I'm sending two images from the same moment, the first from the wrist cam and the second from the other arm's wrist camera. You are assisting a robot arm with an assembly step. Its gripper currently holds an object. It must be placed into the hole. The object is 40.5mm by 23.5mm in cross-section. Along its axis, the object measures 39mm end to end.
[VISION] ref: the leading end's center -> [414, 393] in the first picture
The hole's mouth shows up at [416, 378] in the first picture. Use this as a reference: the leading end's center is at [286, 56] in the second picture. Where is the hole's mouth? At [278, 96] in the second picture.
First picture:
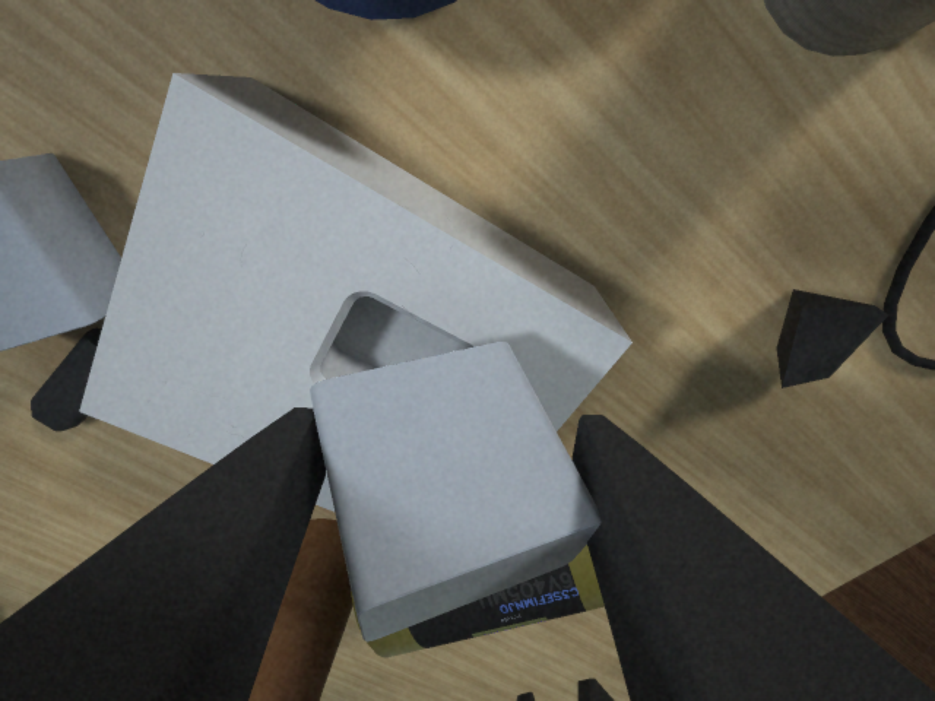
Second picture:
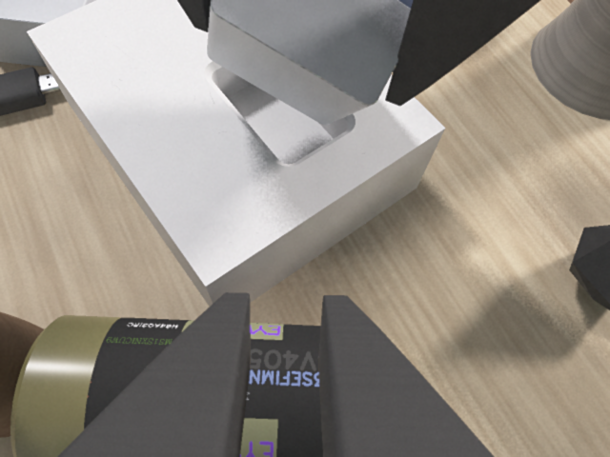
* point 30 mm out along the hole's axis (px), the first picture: [403, 463]
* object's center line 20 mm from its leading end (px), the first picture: [445, 478]
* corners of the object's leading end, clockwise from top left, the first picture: [307, 382], [510, 338], [493, 402], [322, 446]
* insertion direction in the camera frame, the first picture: [-0.01, -0.47, 0.88]
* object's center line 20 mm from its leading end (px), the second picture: [300, 37]
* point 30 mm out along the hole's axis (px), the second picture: [277, 18]
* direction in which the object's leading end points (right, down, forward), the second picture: [-0.20, -0.08, 0.98]
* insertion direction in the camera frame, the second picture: [-0.04, 0.42, 0.91]
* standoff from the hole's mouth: 13.0 mm
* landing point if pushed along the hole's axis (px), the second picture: [286, 87]
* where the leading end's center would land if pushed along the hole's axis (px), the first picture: [418, 363]

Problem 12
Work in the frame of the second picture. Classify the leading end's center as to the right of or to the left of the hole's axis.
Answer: right

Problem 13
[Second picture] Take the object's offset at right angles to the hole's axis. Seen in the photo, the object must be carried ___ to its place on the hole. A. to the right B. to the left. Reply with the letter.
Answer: B

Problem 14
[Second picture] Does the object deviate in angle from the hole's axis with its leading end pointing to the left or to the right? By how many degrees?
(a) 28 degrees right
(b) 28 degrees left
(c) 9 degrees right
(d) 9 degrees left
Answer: d

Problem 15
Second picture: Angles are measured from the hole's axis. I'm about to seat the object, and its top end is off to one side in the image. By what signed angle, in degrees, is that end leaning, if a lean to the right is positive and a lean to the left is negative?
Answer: 9°

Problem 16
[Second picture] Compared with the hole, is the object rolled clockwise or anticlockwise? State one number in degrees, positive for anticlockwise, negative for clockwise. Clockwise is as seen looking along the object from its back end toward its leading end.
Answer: +29

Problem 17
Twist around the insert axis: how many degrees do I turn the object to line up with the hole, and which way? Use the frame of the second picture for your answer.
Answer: 29°, clockwise

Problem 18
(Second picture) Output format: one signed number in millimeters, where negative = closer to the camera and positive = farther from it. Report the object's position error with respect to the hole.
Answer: 3.5

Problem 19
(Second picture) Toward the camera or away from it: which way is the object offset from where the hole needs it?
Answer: Away

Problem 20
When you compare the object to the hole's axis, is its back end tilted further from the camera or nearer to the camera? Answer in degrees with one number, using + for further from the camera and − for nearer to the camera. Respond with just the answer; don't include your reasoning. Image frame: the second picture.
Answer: -30

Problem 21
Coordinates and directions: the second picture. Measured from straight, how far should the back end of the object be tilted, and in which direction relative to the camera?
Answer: 30°, away from the camera

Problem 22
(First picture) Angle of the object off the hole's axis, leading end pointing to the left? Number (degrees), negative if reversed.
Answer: +24

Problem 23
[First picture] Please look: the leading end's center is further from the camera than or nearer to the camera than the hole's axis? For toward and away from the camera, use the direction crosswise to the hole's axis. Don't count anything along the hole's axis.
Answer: nearer

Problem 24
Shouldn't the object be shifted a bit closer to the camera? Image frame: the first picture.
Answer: No
